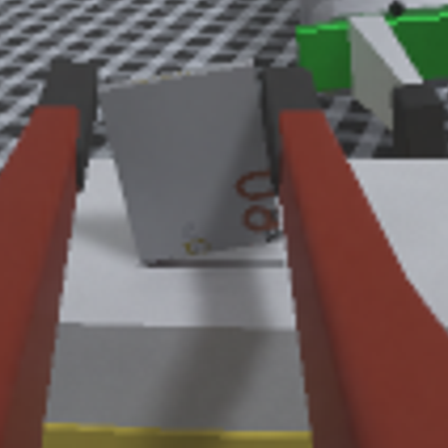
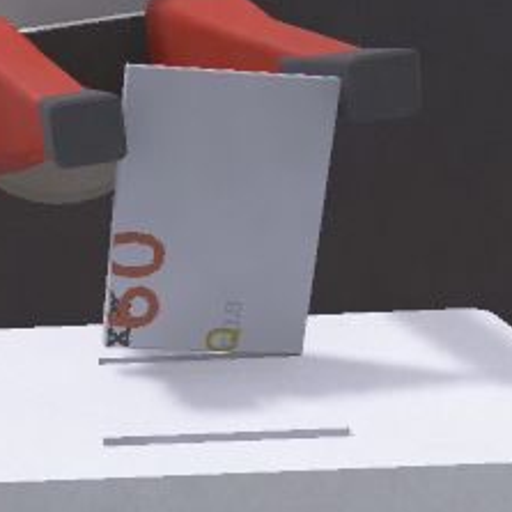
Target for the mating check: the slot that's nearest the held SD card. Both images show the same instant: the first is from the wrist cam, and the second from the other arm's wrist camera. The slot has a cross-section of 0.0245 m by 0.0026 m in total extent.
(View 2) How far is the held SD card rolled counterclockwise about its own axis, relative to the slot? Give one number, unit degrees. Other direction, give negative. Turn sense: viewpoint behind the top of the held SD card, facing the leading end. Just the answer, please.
+7

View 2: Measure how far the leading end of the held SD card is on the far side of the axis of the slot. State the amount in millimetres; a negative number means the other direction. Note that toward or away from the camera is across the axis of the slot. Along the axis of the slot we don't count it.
-1.9

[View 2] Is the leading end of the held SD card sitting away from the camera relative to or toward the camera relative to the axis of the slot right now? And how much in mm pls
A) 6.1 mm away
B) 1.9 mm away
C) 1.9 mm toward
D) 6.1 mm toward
C

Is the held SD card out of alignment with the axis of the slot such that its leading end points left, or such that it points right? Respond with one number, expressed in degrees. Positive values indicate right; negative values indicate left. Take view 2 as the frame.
-7

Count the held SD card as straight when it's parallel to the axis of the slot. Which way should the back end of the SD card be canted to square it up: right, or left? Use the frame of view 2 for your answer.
It should be canted left.

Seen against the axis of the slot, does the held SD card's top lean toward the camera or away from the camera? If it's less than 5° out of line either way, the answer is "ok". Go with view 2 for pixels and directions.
ok

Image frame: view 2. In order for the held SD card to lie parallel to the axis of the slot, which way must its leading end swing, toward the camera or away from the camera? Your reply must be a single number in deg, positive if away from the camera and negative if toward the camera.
+1

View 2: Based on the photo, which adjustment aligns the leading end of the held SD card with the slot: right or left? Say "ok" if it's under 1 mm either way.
ok
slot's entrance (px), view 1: (211, 263)
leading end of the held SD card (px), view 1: (211, 249)
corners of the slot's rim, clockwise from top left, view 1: (139, 258), (286, 259), (285, 268), (137, 266)
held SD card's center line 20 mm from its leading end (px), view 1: (188, 143)
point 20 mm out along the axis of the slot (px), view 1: (204, 156)
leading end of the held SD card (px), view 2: (202, 349)
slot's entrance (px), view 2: (199, 357)
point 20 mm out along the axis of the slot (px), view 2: (198, 191)
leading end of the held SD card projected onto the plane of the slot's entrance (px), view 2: (202, 361)
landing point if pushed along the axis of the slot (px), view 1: (212, 257)
